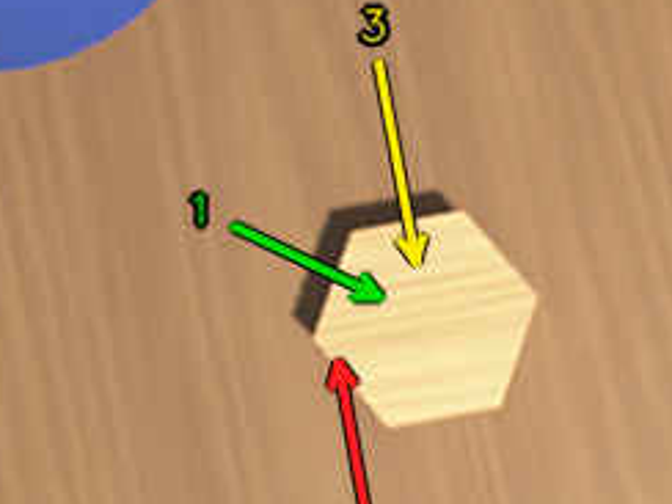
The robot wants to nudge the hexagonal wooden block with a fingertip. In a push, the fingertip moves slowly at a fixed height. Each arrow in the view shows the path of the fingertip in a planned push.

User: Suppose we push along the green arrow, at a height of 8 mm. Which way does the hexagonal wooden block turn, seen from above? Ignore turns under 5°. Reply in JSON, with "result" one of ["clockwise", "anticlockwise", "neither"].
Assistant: {"result": "neither"}
